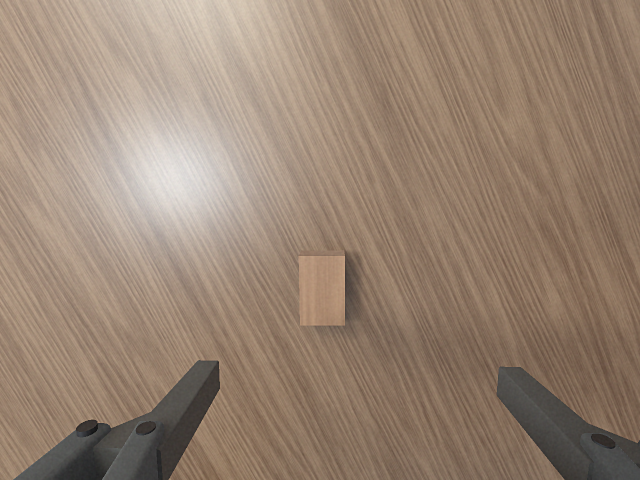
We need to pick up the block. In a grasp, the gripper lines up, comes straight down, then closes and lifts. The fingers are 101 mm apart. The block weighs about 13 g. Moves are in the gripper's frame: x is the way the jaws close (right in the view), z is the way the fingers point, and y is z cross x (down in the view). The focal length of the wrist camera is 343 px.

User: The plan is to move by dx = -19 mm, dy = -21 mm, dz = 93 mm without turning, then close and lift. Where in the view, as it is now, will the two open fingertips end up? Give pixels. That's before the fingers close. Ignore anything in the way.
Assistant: [235, 265] and [396, 267]

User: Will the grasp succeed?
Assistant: Yes.

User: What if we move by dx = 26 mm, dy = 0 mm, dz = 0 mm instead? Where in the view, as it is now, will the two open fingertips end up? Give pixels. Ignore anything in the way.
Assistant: [289, 376] and [570, 383]

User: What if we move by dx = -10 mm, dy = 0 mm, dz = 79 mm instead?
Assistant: [245, 303] and [415, 306]
